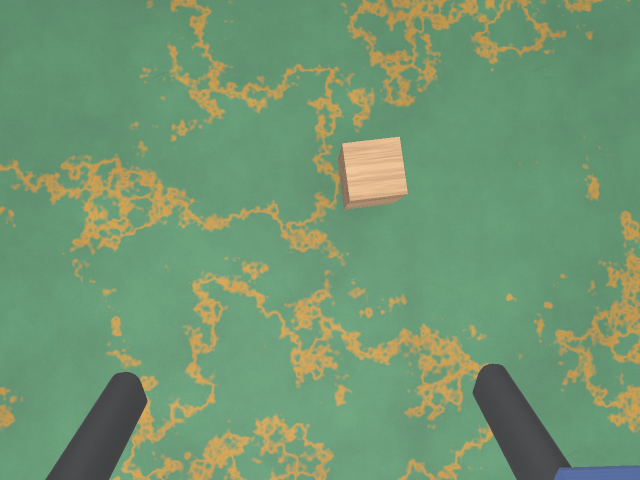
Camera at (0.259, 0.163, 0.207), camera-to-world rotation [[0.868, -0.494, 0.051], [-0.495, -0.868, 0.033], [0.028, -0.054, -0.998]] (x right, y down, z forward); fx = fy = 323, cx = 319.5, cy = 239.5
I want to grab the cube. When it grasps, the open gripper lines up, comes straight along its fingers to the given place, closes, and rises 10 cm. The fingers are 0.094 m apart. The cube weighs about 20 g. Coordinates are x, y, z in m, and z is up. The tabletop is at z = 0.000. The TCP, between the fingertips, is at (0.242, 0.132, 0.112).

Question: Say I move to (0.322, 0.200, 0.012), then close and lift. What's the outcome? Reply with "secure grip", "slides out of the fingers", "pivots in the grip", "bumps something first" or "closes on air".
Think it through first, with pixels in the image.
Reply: Open fingertips: (293, 154) and (445, 154)
Their height above the table: 0.012 m
Way in: clear.
The fingers overlap it by 0.028 m from their tips.
Width at the pads: 0.032 m
Once gripped, the pads press on it head-on.
Weight: about 20 g
Center of mass: (369, 175)
The pads can hold that.
Answer: secure grip

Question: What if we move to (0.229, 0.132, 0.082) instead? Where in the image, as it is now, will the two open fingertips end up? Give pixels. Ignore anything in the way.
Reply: (156, 372) and (406, 366)

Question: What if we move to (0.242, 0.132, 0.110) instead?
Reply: (150, 383) and (469, 376)

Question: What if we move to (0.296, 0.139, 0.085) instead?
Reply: (302, 266) and (547, 262)
